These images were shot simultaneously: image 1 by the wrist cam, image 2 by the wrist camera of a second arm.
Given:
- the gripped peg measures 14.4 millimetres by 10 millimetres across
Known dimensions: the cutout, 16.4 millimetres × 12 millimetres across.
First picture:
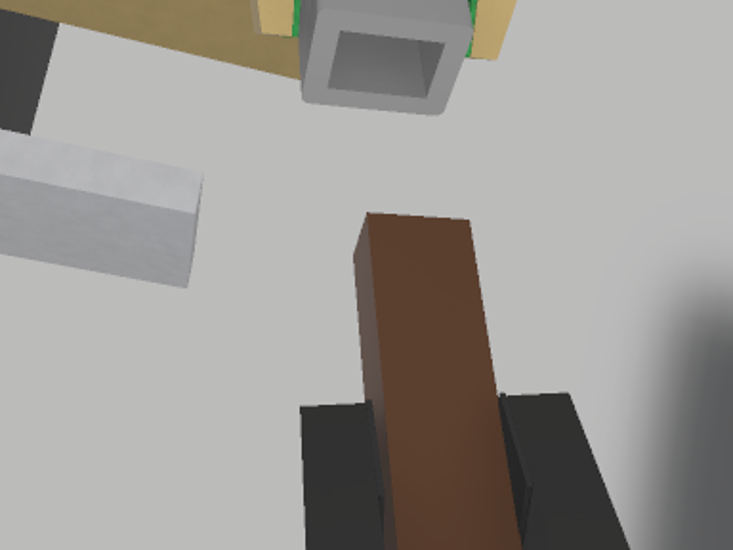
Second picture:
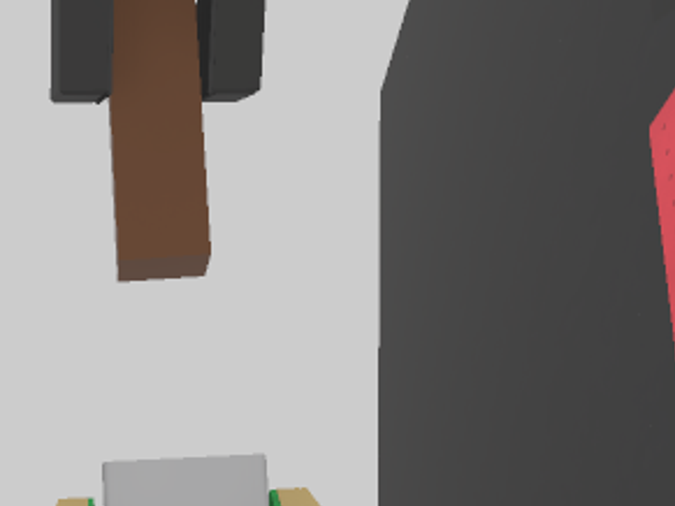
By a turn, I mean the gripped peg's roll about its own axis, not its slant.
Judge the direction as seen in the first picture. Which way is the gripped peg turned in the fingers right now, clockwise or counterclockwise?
Clockwise
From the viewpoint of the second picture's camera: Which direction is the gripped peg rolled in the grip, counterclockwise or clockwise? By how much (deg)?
9 deg counterclockwise
